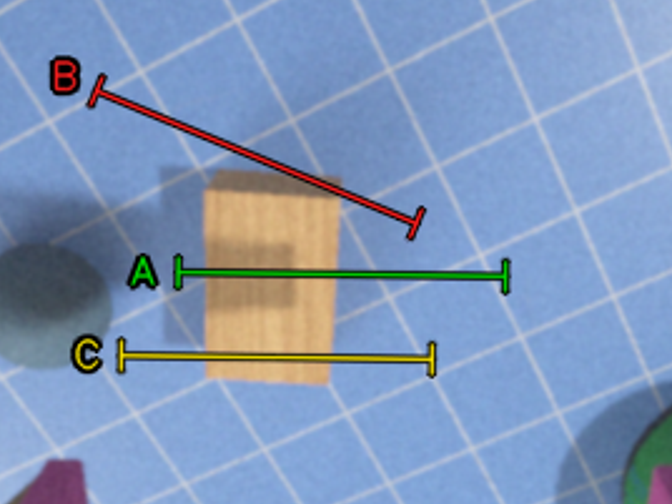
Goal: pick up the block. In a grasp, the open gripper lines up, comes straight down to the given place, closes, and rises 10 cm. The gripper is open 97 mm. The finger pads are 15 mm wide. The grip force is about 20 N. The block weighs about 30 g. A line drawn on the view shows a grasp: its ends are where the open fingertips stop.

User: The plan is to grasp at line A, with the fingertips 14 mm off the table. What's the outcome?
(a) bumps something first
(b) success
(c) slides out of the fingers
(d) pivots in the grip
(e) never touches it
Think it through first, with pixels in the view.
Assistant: Open fingertips: [178, 272] and [505, 276]
Way in: clear.
The fingers overlap it by 9 mm from their tips.
Width at the pads: 36 mm
Once gripped, the pads press on it head-on.
Weight: about 30 g
Center of mass: [274, 277], 2 mm horizontally from the middle of where it's gripped
The pads can hold that.
Answer: b
